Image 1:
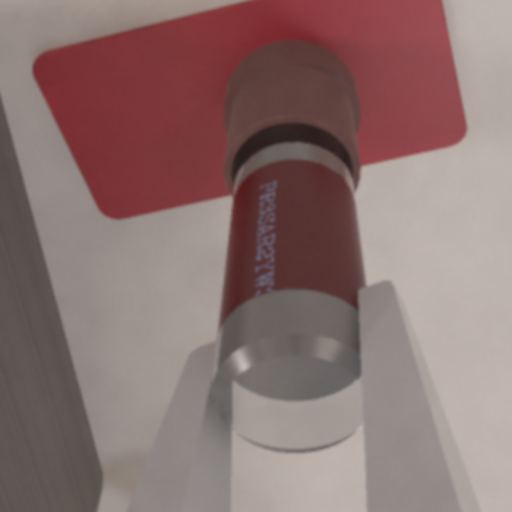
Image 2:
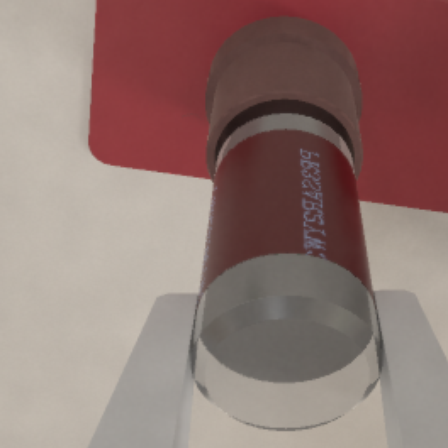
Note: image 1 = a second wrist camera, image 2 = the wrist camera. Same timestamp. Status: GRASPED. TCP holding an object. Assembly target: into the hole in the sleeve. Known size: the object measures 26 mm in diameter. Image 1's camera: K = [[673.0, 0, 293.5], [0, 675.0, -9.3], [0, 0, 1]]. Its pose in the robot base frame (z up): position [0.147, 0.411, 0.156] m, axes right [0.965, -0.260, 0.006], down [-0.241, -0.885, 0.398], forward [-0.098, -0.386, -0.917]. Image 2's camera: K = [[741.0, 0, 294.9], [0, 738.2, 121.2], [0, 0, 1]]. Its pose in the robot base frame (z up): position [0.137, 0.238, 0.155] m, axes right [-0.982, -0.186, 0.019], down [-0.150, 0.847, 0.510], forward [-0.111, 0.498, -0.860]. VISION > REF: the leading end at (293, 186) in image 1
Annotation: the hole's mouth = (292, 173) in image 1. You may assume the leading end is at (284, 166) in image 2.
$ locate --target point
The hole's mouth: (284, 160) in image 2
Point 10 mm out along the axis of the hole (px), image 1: (292, 204)
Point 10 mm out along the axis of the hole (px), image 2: (284, 190)
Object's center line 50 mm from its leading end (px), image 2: (287, 376)
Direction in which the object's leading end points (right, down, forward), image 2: [-0.02, -0.51, 0.86]
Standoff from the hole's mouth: 3.3 mm
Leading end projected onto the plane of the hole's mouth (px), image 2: (284, 157)
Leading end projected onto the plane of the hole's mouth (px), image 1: (293, 176)
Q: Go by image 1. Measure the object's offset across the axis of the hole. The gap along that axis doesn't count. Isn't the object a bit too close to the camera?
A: No
